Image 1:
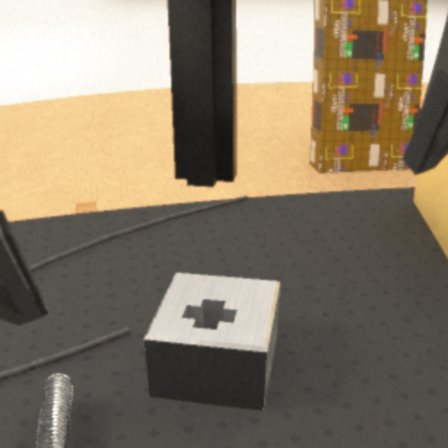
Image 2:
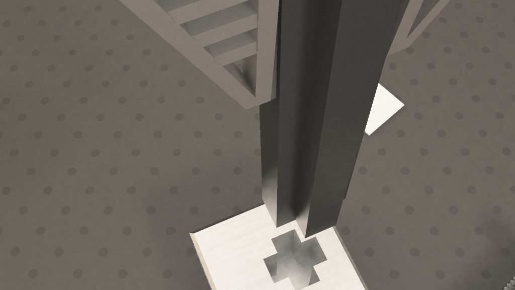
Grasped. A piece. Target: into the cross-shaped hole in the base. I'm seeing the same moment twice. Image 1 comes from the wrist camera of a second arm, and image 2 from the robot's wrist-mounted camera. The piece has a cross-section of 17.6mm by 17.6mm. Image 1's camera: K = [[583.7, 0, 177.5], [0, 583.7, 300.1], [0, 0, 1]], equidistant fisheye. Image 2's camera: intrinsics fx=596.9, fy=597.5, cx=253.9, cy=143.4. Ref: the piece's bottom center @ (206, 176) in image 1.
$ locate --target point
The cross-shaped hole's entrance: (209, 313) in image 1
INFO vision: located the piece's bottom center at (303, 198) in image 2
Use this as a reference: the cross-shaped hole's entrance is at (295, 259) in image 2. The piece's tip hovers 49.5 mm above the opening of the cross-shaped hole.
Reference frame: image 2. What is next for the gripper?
It's lined up and straight, so slide it straight in.
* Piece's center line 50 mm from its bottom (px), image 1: (202, 8)
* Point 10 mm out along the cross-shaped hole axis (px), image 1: (209, 288)
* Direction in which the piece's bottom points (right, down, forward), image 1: [0.04, 0.84, 0.54]
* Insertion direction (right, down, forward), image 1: [0.04, 0.84, 0.54]
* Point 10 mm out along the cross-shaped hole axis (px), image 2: (296, 249)
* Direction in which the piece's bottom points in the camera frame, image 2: [0.02, 0.46, 0.89]
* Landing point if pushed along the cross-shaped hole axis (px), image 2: (295, 259)
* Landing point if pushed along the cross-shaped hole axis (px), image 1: (209, 313)
